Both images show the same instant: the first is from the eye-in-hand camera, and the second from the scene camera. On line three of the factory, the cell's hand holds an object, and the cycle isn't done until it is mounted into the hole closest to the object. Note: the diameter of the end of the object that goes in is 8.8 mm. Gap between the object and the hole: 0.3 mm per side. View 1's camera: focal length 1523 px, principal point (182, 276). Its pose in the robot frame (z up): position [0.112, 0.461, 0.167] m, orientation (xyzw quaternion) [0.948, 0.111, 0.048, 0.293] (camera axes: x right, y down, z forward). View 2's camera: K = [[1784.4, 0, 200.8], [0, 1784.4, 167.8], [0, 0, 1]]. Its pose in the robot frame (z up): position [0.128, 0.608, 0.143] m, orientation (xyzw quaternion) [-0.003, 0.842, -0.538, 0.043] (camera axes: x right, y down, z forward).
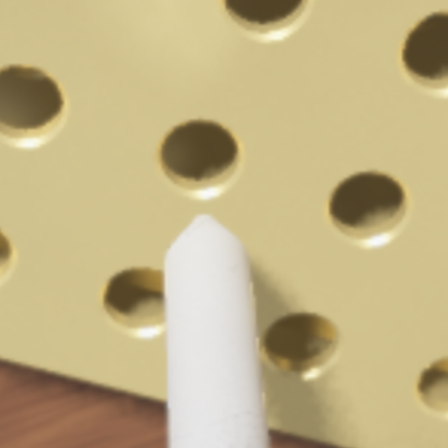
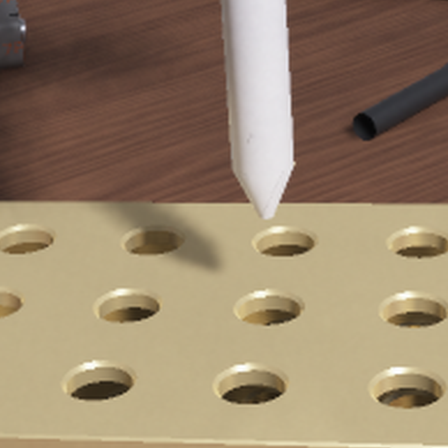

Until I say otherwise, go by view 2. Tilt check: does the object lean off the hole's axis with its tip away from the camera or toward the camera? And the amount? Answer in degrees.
0°
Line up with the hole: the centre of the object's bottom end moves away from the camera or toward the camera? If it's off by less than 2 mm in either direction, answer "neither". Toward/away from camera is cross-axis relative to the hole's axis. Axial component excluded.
neither
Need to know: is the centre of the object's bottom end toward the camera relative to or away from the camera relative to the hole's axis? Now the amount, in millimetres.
1.3 mm toward
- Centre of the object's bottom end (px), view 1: (204, 222)
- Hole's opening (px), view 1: (199, 159)
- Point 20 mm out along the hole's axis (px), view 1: (206, 255)
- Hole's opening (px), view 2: (269, 307)
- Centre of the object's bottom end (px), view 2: (265, 215)
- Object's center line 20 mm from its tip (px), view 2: (258, 87)
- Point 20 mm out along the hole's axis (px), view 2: (261, 185)
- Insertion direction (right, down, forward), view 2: [0.07, 0.91, 0.42]
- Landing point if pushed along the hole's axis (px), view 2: (271, 311)
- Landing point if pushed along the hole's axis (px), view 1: (199, 148)
